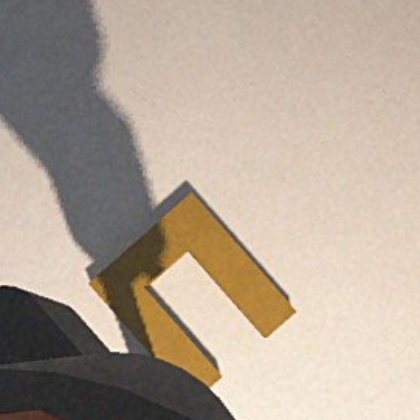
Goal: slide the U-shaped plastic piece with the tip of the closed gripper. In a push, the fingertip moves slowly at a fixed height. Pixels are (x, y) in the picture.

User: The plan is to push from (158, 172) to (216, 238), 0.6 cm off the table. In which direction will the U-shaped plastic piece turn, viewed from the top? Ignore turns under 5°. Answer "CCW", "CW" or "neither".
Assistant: CW
